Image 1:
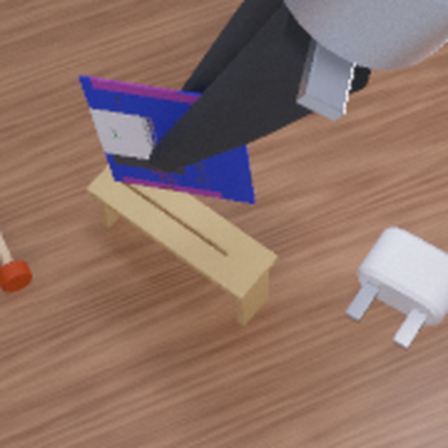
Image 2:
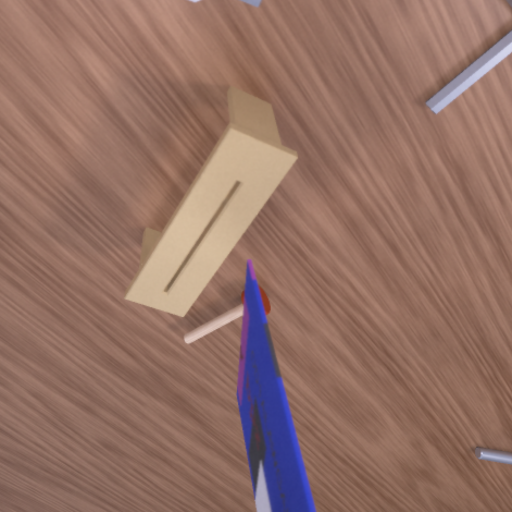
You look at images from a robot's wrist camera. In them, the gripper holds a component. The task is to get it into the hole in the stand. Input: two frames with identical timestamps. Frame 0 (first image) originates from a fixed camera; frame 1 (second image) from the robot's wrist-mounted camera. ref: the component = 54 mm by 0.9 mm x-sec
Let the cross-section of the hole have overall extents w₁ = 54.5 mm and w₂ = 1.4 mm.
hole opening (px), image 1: (173, 216)
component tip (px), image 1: (184, 191)
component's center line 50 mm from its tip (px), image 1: (170, 135)
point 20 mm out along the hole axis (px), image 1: (170, 192)
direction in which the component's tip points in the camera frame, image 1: [0.05, 0.46, 0.89]
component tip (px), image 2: (242, 333)
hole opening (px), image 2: (199, 241)
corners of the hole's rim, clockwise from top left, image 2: (235, 184), (239, 185), (167, 292), (164, 291)
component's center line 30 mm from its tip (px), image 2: (268, 459)
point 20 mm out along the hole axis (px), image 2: (200, 289)
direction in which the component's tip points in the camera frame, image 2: [-0.16, -0.53, 0.83]
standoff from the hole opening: 43 mm
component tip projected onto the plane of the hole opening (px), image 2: (232, 220)
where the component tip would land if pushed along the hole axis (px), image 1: (190, 244)

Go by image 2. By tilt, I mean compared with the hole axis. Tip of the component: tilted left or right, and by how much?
Left by 6°

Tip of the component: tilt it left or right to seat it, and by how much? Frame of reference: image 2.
Right by 6°

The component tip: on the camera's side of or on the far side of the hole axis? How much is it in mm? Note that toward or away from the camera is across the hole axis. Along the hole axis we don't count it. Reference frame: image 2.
camera's side, 9 mm

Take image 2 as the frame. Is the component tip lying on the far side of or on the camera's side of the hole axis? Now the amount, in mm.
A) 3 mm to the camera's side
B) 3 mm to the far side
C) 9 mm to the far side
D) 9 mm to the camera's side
D

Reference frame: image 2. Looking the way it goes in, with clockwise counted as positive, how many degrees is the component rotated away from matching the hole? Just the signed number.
-26

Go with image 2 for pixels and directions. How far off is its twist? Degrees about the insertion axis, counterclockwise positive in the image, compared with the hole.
+26

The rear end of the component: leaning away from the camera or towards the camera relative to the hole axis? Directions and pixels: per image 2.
away

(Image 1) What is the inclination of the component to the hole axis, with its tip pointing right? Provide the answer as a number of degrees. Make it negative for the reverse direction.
3

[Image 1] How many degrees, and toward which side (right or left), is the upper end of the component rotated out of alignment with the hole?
3° to the left
